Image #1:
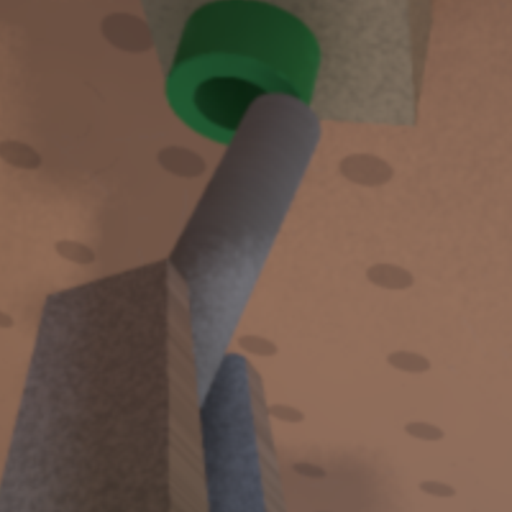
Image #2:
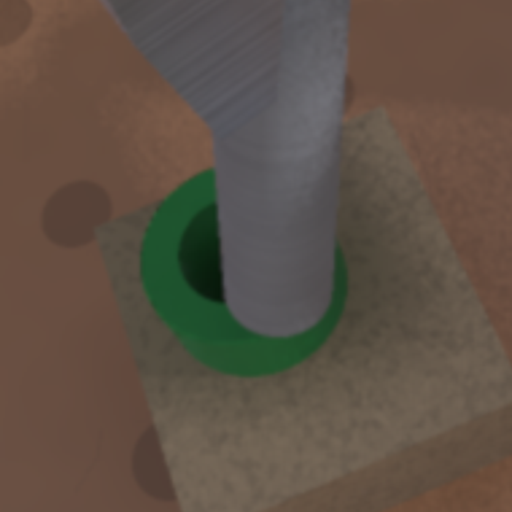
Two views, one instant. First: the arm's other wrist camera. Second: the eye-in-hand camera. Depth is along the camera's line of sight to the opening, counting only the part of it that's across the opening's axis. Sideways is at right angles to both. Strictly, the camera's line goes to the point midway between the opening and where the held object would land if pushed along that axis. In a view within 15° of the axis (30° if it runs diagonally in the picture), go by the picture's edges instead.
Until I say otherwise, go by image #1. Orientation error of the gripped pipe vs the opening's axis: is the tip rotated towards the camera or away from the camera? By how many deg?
11° away

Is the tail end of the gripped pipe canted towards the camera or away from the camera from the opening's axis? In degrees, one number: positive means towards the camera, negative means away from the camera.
+11

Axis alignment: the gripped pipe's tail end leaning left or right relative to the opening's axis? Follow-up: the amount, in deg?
8° left

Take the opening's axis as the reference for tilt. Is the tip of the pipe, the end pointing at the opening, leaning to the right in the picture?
Yes

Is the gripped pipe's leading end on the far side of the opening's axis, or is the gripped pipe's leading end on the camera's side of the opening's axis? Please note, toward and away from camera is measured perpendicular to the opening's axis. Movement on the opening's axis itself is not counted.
Camera's side

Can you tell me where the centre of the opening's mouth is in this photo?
(234, 104)

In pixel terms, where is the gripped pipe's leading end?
(283, 124)

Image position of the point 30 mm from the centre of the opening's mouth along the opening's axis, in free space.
(187, 270)

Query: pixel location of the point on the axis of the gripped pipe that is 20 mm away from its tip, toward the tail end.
(239, 214)

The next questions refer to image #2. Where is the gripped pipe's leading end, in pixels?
(278, 288)

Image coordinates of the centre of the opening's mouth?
(234, 248)

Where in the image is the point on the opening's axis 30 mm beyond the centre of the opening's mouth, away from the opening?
(160, 119)

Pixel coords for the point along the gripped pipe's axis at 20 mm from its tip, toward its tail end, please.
(277, 177)

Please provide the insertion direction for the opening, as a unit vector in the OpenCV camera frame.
[0.17, 0.48, 0.86]

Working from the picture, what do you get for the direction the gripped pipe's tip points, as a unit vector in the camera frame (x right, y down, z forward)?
[-0.01, 0.61, 0.79]

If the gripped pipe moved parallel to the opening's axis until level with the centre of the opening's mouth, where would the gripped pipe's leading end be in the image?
(288, 307)

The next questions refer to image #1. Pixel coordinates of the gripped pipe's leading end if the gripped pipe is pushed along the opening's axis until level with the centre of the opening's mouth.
(291, 94)

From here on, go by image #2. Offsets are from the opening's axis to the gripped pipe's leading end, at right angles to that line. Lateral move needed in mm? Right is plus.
-2.1 mm
